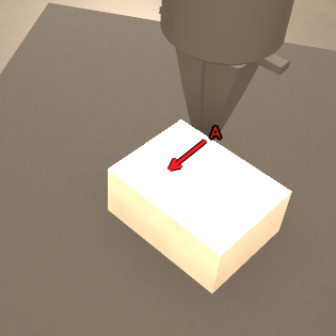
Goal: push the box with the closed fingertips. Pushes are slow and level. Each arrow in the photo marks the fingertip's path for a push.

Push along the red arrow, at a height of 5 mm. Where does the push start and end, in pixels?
From (204, 141) to (170, 168)

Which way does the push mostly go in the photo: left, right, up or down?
left

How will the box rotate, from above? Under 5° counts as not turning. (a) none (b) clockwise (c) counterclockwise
c
